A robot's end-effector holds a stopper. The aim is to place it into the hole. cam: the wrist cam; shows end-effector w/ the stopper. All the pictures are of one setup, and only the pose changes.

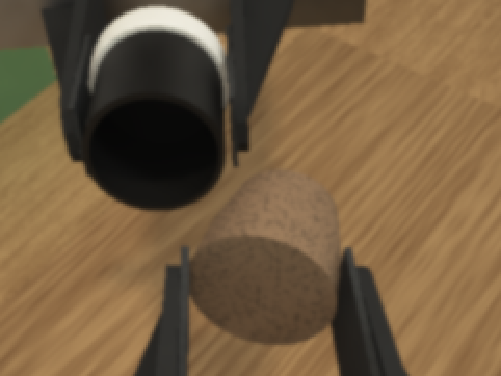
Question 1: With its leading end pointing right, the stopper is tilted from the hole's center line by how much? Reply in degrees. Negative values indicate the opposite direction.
16
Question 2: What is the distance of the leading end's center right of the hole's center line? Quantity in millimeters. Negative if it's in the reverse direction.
27.2
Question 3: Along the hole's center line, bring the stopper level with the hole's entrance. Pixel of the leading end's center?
(281, 183)

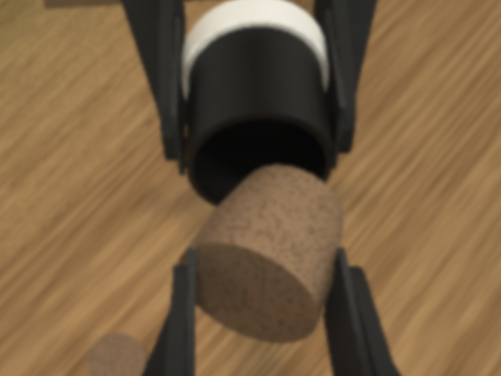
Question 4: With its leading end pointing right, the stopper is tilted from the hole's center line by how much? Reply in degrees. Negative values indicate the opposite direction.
24
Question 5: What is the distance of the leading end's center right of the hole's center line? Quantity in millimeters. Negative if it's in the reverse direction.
6.2
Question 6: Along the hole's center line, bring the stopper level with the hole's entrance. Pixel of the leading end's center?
(289, 180)

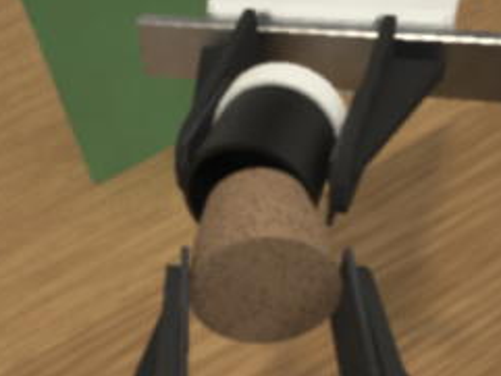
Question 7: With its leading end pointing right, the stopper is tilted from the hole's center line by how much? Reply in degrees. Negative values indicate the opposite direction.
-18
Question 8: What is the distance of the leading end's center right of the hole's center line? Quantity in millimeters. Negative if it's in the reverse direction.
3.0
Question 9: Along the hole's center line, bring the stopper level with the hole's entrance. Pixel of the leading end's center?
(265, 194)

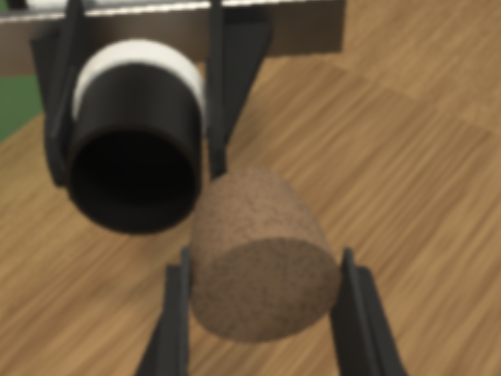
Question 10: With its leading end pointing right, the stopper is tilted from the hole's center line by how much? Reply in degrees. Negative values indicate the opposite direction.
-6
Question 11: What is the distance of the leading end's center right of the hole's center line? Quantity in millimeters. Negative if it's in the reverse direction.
24.3
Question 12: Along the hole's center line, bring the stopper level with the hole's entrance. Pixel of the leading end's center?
(244, 184)

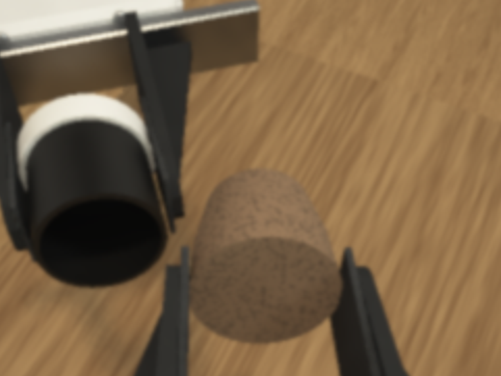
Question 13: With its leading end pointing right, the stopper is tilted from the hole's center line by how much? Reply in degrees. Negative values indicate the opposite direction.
12
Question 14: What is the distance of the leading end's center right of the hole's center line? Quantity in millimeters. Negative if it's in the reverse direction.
34.4
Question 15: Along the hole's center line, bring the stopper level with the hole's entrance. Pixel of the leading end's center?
(247, 185)

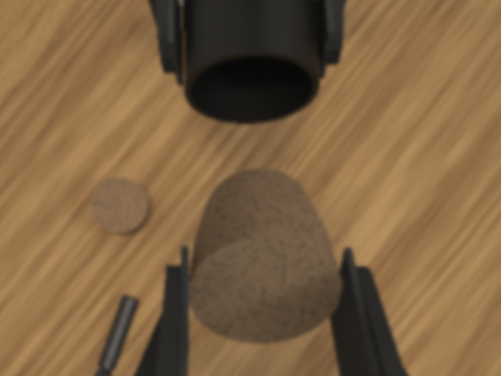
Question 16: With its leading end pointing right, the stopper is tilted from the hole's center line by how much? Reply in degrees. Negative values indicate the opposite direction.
-2
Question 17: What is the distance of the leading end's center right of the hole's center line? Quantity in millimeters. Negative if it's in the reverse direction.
0.3
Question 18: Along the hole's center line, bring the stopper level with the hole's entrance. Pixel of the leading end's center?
(252, 85)

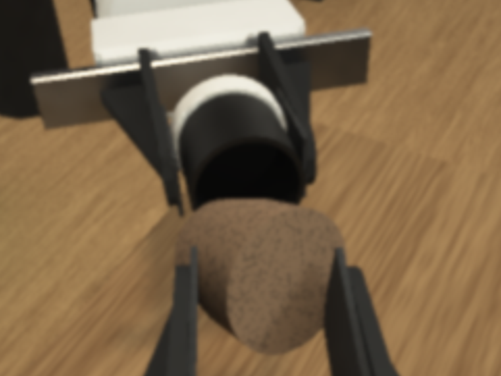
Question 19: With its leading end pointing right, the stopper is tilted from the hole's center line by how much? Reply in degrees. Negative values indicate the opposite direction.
-28
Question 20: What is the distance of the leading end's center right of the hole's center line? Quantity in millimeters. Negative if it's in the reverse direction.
-10.7
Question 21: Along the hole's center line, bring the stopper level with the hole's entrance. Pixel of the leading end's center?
(199, 179)

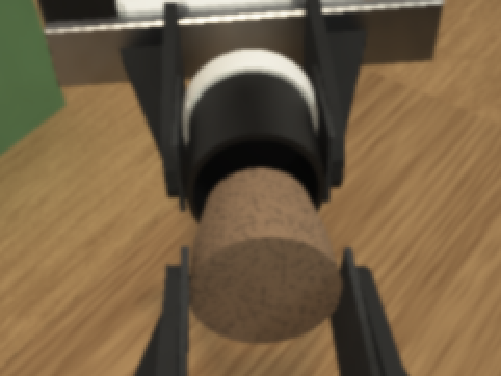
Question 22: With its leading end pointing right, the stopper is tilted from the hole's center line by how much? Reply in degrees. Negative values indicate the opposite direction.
0
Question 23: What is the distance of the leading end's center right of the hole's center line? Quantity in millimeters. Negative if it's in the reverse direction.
0.0
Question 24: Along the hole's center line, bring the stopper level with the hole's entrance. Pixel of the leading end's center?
(255, 194)
